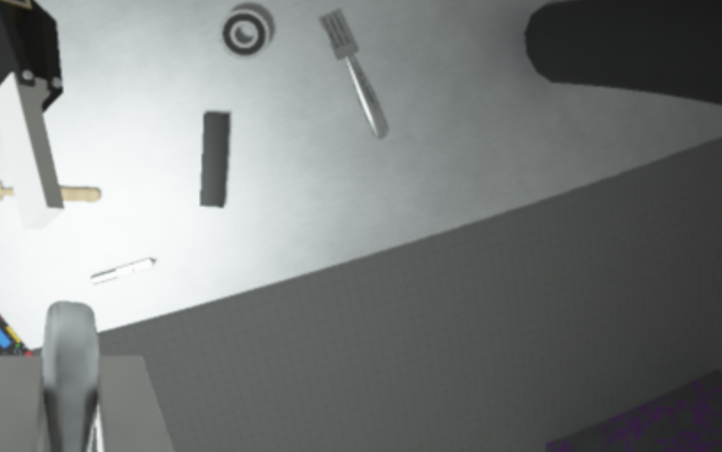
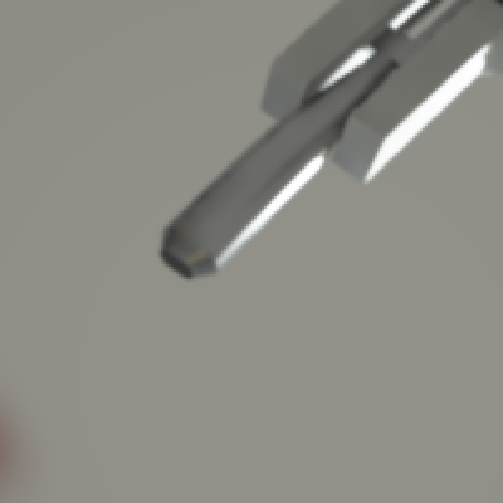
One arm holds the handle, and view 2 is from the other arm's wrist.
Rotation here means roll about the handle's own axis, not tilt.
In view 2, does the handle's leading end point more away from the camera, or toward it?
Toward

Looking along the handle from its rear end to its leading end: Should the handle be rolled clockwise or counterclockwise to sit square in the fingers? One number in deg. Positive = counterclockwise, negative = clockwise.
6
